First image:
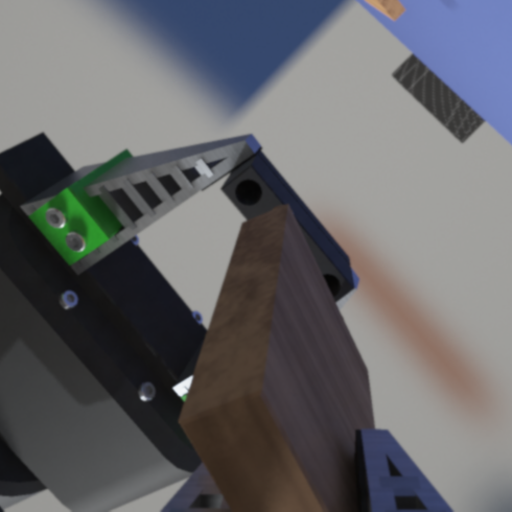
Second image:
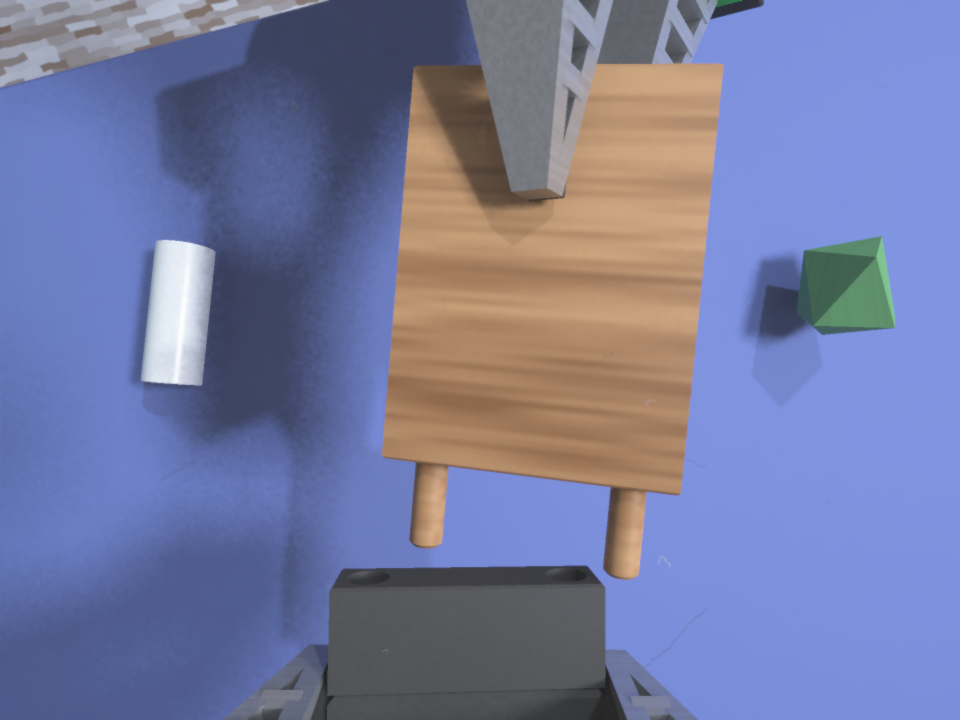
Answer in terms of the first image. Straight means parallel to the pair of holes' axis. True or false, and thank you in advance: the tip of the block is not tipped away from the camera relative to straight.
True
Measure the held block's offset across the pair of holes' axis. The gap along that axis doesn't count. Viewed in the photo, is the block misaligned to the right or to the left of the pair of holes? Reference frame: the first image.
Right
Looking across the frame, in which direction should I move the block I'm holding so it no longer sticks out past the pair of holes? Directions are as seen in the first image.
To the left.
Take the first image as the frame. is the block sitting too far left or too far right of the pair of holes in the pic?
too far right
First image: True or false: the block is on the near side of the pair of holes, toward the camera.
False
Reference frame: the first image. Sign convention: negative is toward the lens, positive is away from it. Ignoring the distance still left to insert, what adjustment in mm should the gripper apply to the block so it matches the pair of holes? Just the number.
-5.9
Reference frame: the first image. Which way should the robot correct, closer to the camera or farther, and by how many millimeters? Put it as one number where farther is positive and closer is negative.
-5.9 mm
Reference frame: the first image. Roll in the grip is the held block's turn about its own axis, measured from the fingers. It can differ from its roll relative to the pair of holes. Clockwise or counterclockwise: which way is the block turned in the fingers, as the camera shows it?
counterclockwise
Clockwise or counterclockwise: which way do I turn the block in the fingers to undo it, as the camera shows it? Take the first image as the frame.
clockwise
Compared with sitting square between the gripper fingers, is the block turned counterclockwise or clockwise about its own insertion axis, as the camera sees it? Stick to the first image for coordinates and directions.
Counterclockwise
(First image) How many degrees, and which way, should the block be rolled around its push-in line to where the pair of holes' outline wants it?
15° counterclockwise.
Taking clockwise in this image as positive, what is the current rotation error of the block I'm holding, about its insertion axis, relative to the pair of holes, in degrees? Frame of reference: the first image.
+15°
